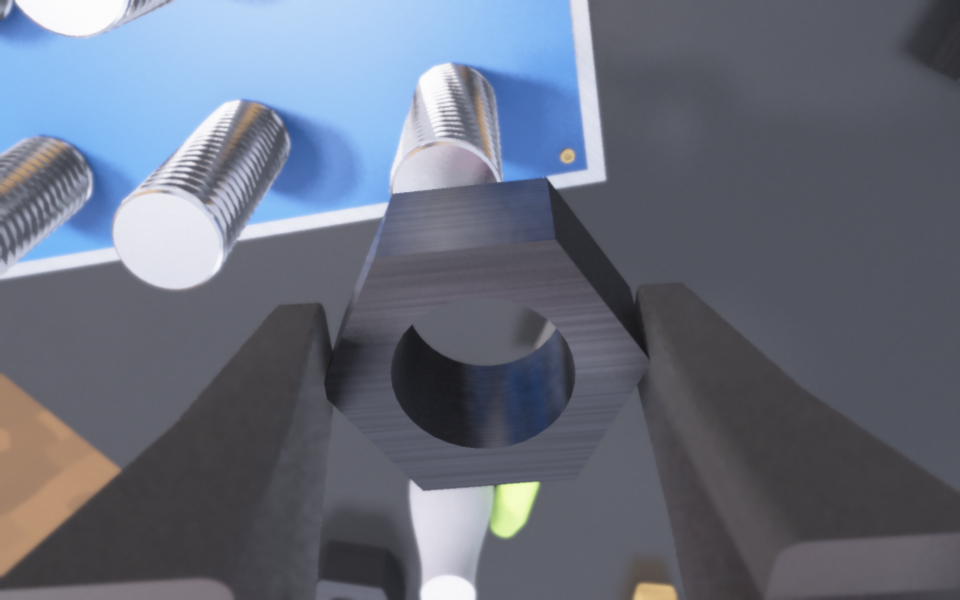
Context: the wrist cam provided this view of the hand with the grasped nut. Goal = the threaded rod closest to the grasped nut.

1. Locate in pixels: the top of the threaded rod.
[446, 196]
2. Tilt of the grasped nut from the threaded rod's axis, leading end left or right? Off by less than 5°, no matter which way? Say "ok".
ok
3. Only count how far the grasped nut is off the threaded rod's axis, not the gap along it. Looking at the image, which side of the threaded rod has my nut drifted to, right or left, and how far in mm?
Right, 7 mm
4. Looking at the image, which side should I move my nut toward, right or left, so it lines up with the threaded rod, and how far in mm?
Left, 7 mm
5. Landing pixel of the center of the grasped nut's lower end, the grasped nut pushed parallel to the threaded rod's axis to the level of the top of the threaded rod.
[482, 194]
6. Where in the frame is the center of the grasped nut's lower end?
[484, 300]
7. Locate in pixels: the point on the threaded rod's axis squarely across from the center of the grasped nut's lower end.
[437, 302]
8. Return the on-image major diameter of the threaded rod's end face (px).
107 px
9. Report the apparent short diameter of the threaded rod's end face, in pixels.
100 px
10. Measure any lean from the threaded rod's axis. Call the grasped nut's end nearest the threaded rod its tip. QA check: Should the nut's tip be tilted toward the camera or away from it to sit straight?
The tip should be tilted 2.3° away from the camera.
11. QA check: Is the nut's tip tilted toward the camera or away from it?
The tip is tilted 2.3° toward the camera.
